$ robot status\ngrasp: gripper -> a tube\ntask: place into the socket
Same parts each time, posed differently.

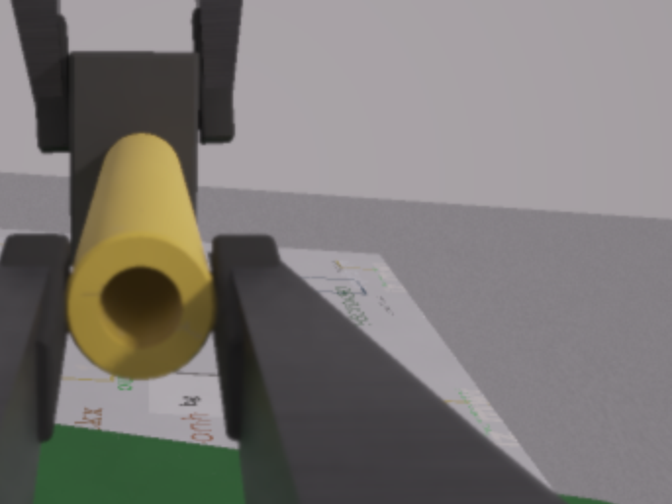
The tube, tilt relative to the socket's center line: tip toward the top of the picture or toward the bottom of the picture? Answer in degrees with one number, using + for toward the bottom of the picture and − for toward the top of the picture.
0.0
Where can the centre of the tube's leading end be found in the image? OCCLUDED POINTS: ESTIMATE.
[141, 172]
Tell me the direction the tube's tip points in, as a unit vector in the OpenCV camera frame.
[-0.05, -0.12, 0.99]
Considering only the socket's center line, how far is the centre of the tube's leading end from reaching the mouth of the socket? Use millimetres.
Unclear from nearly end-on: probably 0 to 23 mm. A side view would settle it.

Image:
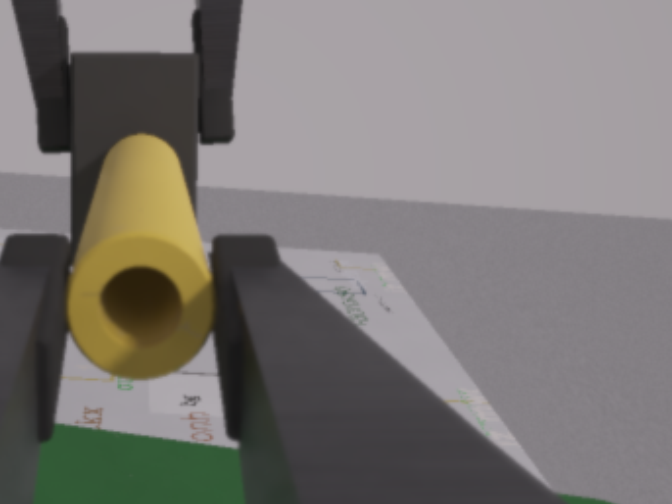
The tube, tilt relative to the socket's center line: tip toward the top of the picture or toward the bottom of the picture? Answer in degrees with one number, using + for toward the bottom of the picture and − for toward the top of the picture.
0.1
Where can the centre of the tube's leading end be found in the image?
[141, 173]
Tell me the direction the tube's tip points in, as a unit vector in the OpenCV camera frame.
[-0.05, -0.12, 0.99]
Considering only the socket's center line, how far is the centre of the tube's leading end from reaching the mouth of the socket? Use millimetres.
Unclear from nearly end-on: probably 0 to 25 mm. A side view would settle it.

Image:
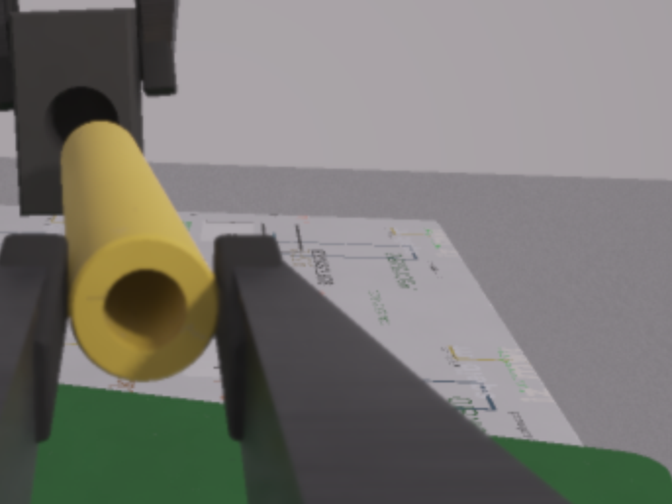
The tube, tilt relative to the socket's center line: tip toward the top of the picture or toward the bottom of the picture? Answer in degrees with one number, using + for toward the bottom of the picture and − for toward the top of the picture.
-0.6
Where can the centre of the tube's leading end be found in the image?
[100, 160]
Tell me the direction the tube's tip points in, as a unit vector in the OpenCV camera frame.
[-0.12, -0.14, 0.98]
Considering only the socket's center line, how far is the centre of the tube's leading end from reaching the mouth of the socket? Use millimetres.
Unclear from nearly end-on: probably 10 to 40 mm. A side view would settle it.

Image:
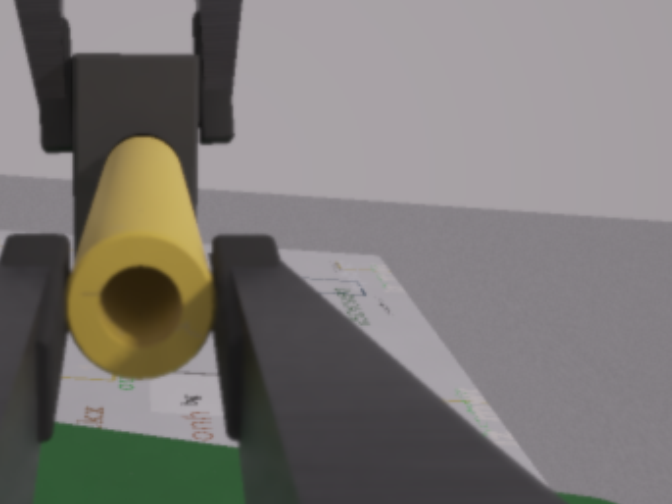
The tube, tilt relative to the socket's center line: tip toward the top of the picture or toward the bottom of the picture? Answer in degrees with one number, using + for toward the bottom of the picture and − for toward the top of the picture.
0.2
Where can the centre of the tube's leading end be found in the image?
[142, 175]
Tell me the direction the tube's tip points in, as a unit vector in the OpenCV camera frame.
[-0.05, -0.11, 0.99]
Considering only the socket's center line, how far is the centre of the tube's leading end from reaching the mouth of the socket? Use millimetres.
Unclear from nearly end-on: probably 1 to 30 mm. A side view would settle it.

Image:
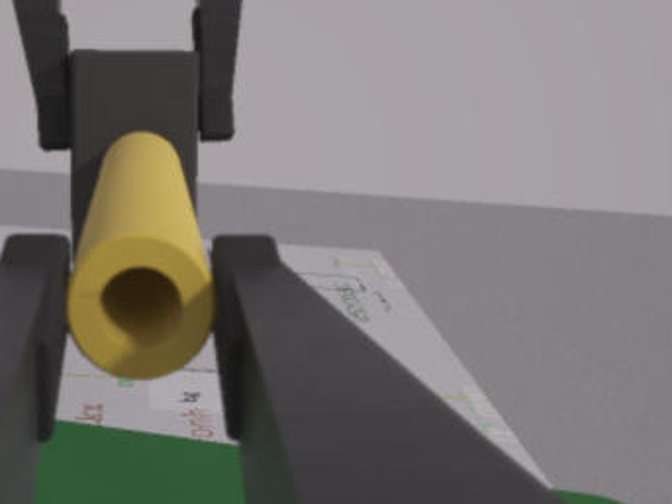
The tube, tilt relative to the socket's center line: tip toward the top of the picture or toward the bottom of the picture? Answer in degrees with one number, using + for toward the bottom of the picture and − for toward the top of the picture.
0.0
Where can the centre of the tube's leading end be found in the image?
[141, 170]
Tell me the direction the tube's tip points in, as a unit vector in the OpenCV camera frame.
[-0.05, -0.12, 0.99]
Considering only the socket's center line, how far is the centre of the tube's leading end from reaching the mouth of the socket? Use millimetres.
Unclear from nearly end-on: probably 0 to 26 mm. A side view would settle it.
